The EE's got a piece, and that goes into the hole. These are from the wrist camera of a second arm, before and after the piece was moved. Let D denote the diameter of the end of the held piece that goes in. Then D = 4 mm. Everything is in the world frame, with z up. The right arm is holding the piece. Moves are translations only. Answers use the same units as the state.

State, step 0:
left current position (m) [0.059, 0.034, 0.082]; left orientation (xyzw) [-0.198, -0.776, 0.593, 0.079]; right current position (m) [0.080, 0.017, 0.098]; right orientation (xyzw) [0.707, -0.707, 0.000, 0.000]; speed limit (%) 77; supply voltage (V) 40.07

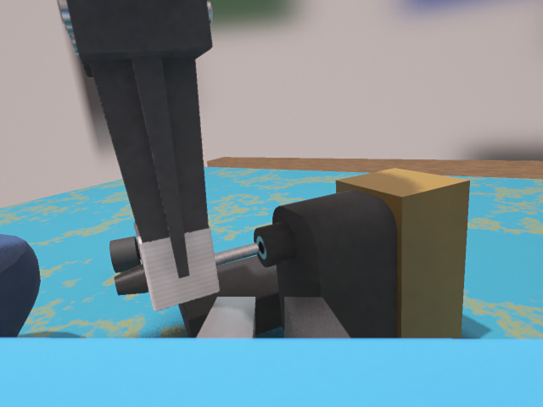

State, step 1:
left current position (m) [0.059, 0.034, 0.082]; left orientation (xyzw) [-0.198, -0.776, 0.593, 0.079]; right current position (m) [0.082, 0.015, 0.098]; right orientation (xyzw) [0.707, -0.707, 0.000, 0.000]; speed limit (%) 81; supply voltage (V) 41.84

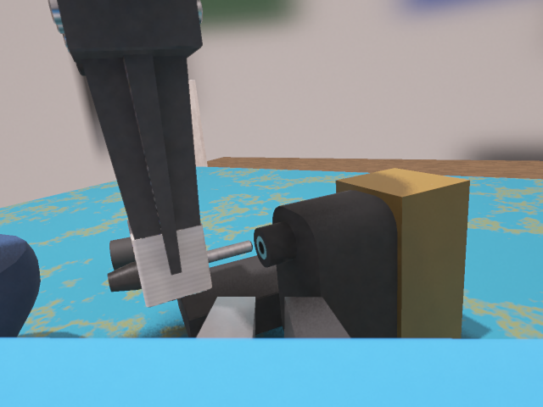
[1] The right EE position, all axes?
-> [0.082, 0.015, 0.098]
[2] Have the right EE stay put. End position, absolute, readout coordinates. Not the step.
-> [0.082, 0.015, 0.098]
